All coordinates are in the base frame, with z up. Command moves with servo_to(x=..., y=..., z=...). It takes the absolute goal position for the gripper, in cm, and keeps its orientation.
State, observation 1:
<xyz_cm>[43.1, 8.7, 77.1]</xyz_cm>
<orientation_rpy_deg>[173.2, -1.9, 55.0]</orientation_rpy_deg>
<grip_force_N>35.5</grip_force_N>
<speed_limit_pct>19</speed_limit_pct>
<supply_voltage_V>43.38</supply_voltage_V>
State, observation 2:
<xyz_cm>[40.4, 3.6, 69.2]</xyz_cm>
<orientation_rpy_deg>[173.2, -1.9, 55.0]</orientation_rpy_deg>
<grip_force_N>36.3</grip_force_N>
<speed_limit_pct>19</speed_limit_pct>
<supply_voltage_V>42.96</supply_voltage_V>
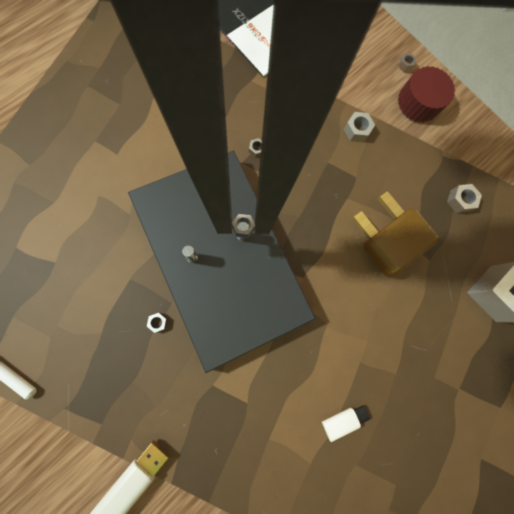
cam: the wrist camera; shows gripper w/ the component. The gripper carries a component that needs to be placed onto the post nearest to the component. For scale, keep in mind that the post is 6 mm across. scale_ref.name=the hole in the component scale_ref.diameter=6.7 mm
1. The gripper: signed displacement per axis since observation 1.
[-2.7, -5.1, -7.9]
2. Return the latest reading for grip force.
36.3 N
